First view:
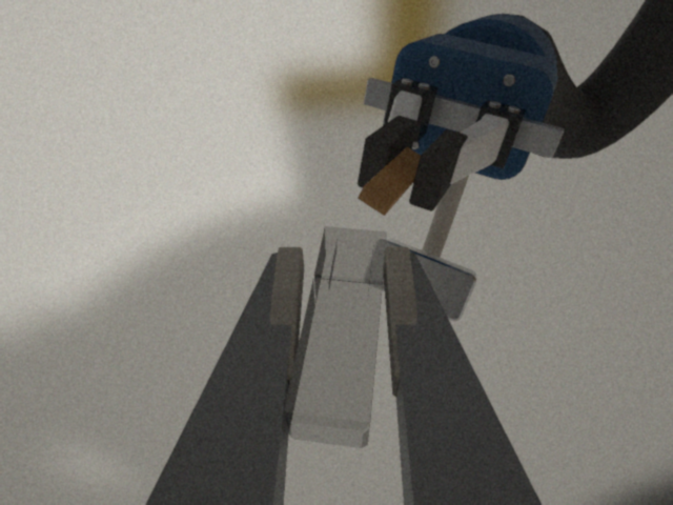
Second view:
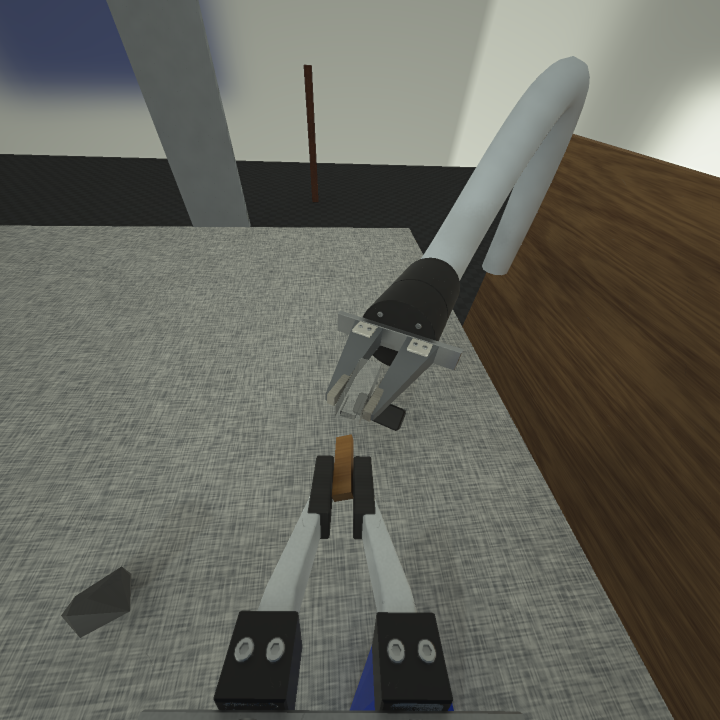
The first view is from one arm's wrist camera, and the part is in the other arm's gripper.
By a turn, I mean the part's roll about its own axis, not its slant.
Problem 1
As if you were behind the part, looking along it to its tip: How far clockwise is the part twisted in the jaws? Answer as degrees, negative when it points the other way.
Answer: -16
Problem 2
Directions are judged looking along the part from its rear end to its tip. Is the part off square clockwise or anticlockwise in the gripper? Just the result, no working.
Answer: Anticlockwise
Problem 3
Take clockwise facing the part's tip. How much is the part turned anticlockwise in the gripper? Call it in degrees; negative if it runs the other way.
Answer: -16
